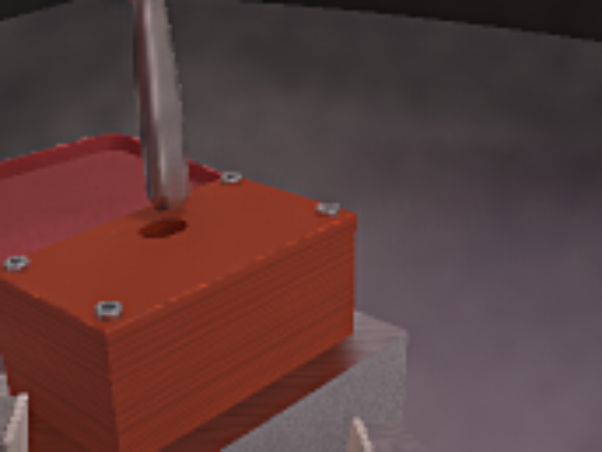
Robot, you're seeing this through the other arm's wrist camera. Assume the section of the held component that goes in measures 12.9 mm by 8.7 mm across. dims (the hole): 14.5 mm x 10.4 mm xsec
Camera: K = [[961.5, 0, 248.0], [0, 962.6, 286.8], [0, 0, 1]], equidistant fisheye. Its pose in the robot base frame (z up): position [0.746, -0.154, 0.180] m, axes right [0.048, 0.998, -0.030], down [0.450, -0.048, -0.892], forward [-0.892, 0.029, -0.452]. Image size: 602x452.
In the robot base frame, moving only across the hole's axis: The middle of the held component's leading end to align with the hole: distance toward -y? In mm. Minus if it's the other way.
+1.9
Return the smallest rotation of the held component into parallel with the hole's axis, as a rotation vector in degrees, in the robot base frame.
[-3, 17, 0]
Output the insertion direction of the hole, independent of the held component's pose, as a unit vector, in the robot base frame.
[0.00, 0.00, -1.00]
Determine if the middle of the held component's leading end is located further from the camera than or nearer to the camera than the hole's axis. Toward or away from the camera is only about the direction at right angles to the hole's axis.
further
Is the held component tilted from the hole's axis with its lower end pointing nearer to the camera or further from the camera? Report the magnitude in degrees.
nearer, 17°
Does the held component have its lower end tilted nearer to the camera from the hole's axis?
yes
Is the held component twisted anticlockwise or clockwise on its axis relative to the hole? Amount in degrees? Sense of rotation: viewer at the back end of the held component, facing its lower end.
Unclear from this view: probably between 28° clockwise and 7° anticlockwise. A closer look or another angle would help.
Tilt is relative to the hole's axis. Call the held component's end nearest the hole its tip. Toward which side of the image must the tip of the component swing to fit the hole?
Left
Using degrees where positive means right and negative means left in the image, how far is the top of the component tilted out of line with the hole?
-2°
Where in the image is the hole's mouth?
[162, 228]
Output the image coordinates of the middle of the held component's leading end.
[170, 209]
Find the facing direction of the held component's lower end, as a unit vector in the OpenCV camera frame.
[0.10, 0.98, 0.18]
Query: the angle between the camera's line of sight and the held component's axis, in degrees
85°
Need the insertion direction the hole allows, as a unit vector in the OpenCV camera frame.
[0.03, 0.89, 0.45]
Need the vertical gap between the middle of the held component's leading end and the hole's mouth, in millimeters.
2.0 mm
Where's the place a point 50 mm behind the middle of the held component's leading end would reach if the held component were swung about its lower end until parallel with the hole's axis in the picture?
[159, 29]
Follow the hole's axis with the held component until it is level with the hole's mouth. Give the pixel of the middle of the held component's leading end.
[170, 215]
